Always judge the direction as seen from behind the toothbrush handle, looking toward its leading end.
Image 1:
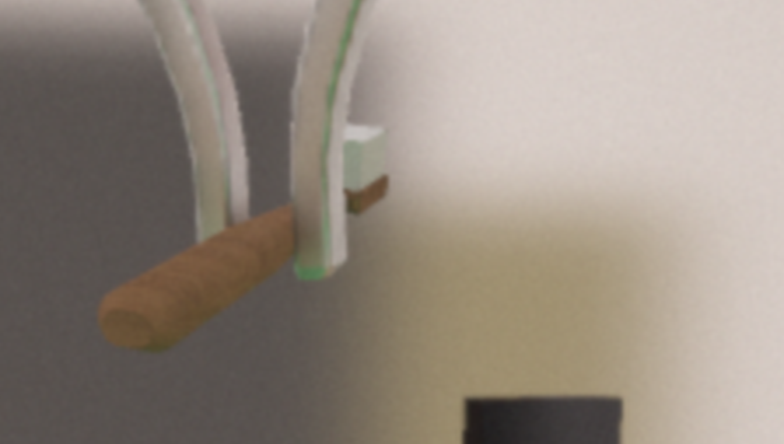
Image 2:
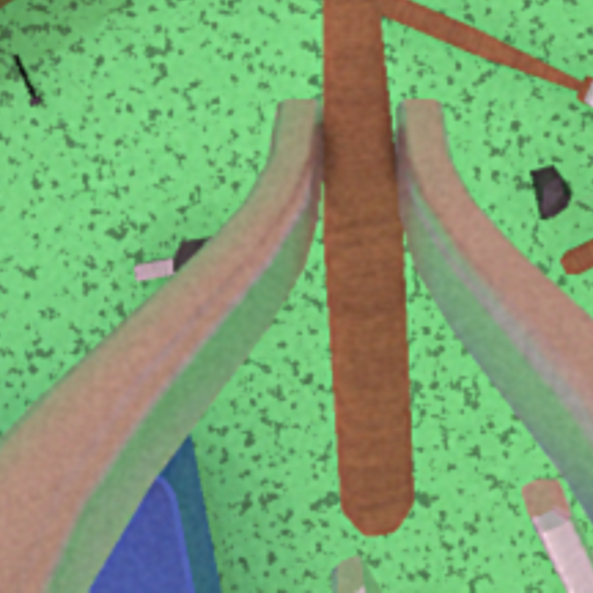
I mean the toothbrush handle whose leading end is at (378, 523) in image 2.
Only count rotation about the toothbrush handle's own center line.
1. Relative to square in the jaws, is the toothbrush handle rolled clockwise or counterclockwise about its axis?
counterclockwise
